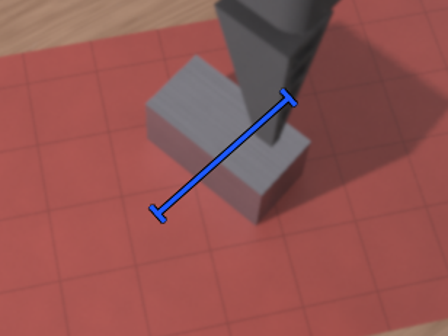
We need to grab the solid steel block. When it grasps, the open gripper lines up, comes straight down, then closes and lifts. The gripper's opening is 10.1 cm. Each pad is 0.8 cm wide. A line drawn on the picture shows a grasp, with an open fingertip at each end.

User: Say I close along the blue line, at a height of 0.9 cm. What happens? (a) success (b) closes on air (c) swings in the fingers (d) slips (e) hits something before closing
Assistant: a
